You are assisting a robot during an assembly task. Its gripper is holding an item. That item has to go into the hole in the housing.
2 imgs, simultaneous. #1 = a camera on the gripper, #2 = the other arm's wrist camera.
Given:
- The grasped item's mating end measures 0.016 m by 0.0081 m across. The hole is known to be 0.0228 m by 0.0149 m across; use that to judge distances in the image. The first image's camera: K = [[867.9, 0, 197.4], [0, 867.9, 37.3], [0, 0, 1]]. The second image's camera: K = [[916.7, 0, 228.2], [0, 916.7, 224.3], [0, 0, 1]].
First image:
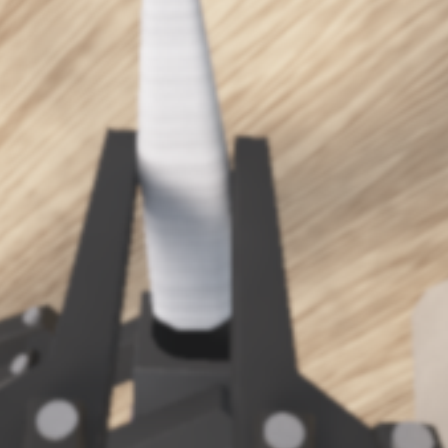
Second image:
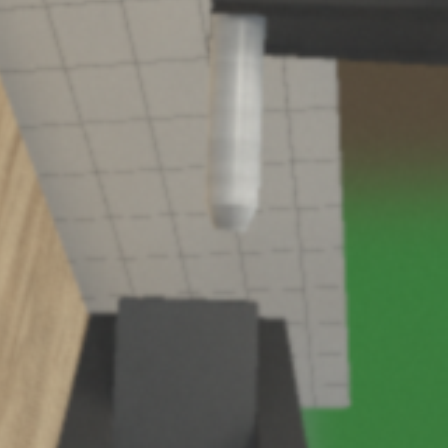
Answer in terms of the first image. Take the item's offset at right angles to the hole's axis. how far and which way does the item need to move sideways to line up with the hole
2.2 mm right

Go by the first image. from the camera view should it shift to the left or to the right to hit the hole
to the right

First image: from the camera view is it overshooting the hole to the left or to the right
to the left

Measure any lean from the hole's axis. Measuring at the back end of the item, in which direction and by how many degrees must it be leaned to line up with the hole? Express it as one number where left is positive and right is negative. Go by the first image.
-6°

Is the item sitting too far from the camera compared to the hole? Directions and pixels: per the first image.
No
